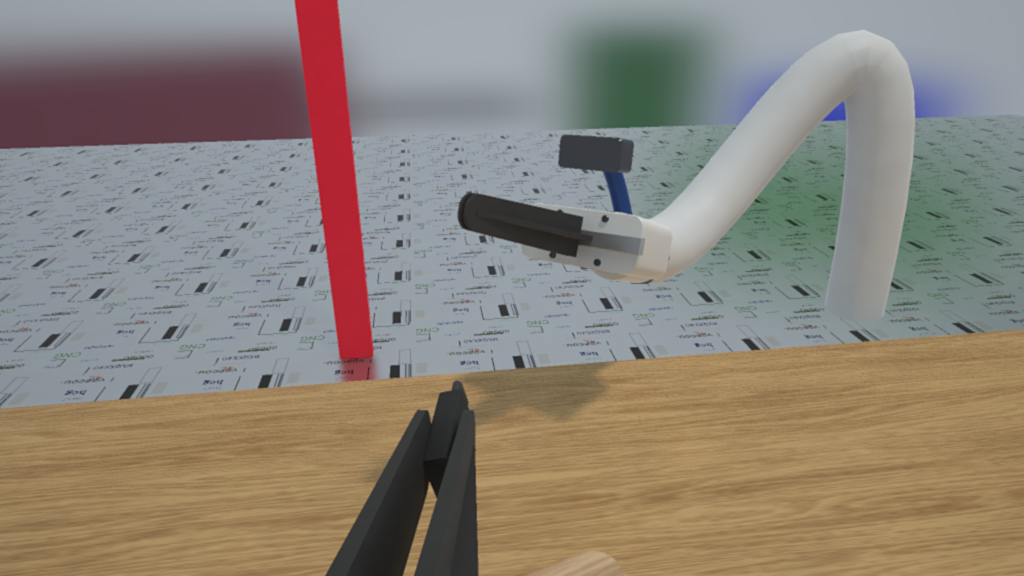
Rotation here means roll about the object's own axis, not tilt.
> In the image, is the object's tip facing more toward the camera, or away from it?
Away

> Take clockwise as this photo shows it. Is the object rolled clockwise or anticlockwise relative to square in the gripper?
Anticlockwise
